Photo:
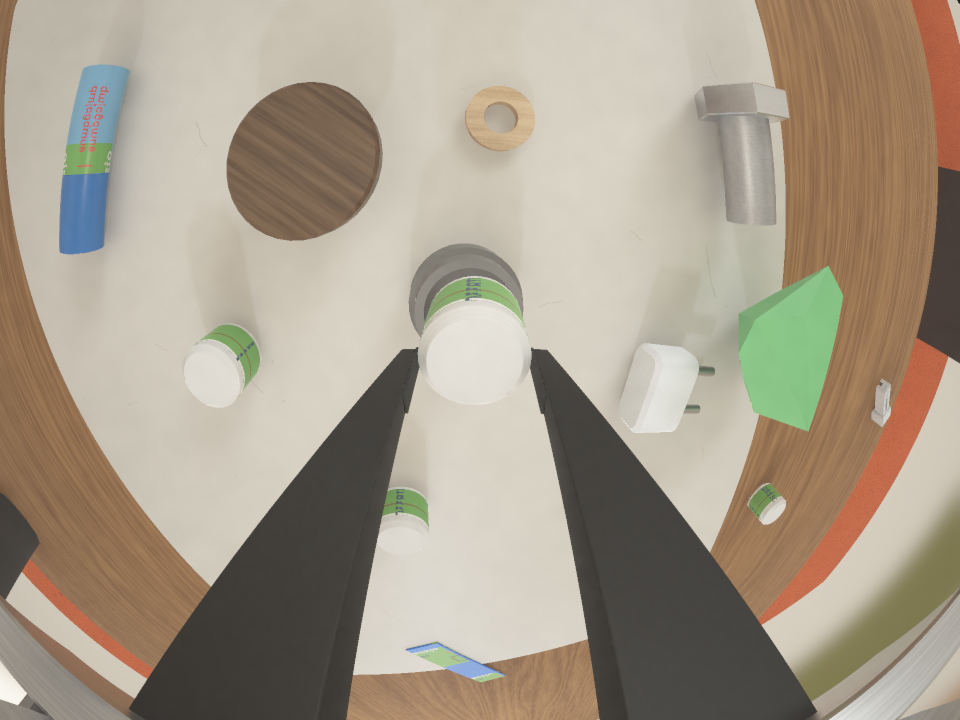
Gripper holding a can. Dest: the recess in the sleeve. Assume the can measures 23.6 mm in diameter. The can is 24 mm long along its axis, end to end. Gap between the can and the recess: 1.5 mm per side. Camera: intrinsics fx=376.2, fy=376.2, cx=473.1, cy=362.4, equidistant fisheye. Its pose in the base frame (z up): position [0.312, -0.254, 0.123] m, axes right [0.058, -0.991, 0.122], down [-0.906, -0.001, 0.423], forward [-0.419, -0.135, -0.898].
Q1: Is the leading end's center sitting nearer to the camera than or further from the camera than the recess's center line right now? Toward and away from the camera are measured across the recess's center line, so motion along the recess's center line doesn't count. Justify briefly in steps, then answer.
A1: Leading end at [474, 317], recess at [469, 313]
Gap along the axis ≈ 12.2 mm
Pushed straight in, it lands at [469, 304]
Its miss has a component of 8.1 px nearer to the camera
Scale that way ≈ 3.28 px/mm
Offset = 8.1 / 3.28 = 2.5 mm
=> Nearer

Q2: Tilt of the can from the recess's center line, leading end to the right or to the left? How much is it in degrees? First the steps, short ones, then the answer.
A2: Leading end at [474, 317]
20 mm back along its center line: [474, 354]
If it were straight, that would be at [486, 347]
The difference has a component of 13.8 px to the left
At about 4.78 px/mm, that's 13.8 / 4.78 = 2.9 mm
Its tail end leans asin(2.9 / 20) = 8° that way, so its leading end points to the right
=> 8° right

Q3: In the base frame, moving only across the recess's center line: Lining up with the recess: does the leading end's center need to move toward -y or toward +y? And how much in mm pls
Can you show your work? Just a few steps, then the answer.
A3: Move to the right ≈ -0.8 mm, along [0.39, -0.92, 0.00]
Move further from the camera ≈ 2.5 mm, along [-0.92, -0.39, 0.00]
y: -0.8 × -0.92 + 2.5 × -0.39 = -0.2 mm
=> 0.2 mm -y

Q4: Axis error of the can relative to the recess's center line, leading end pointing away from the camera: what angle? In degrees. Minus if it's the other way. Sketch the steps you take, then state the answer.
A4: If it were straight, the can would be seen about 20° from end-on
It's seen about 23° from end-on
Its tail end leans 23 - 20 = 3° further from the camera, so its leading end points nearer to the camera
=> -3

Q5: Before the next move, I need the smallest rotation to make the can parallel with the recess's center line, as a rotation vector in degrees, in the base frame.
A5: [7, 5, 0]

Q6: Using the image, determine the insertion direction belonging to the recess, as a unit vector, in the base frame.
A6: [0.00, 0.00, -1.00]

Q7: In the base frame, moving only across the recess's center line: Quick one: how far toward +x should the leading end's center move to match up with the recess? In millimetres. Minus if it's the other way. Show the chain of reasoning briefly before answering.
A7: Move to the right ≈ -0.8 mm, along [0.39, -0.92, 0.00]
Move further from the camera ≈ 2.5 mm, along [-0.92, -0.39, 0.00]
x: -0.8 × 0.39 + 2.5 × -0.92 = -2.6 mm
=> -2.6
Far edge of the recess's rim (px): [484, 351]
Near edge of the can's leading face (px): [461, 283]
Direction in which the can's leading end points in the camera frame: [0.00, -0.50, 0.87]
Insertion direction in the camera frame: [-0.12, -0.42, 0.90]
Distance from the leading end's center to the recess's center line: 2.6 mm
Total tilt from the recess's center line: 9°
